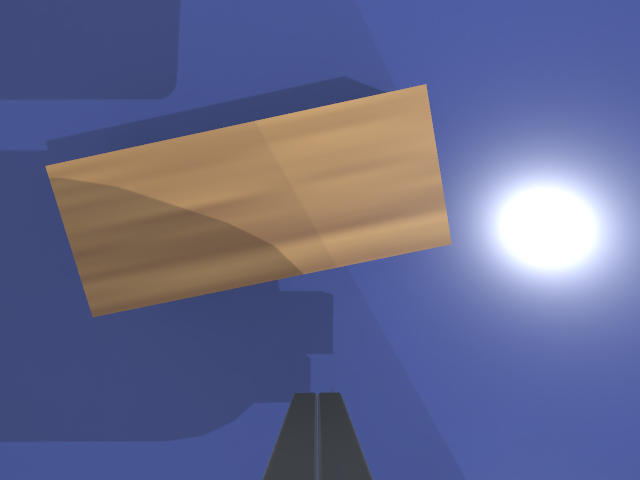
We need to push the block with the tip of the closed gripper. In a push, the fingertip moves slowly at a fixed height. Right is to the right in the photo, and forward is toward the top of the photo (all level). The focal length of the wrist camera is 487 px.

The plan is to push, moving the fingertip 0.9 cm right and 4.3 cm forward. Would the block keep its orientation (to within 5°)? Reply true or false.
false

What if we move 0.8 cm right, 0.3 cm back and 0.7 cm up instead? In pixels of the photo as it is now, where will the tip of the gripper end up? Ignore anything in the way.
(359, 445)

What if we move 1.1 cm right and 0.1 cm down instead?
(373, 411)

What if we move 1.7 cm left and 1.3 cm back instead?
(237, 472)
